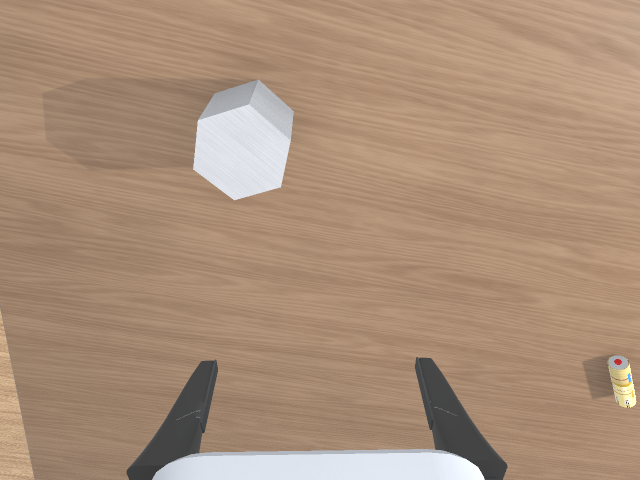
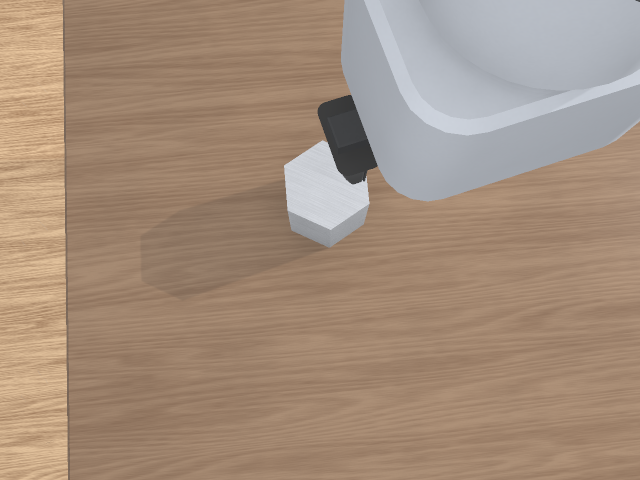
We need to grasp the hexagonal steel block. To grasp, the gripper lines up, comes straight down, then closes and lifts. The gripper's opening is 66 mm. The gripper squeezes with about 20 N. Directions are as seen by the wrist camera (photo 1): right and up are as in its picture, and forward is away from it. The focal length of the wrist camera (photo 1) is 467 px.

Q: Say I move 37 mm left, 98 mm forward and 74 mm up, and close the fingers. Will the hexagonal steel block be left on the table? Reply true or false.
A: true

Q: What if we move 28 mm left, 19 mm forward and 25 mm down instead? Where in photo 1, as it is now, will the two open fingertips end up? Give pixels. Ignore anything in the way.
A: (154, 417) and (331, 414)

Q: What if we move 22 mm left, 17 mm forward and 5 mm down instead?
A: (168, 366) and (347, 364)

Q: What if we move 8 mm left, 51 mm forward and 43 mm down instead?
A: (225, 429) and (374, 427)

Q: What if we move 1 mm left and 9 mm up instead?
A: (213, 338) and (411, 335)

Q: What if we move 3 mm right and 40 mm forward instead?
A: (244, 339) and (402, 337)

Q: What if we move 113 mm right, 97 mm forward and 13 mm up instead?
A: (466, 293) and (587, 291)

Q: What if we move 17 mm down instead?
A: (217, 417) and (415, 414)

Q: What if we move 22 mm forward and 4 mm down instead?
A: (229, 359) and (403, 357)
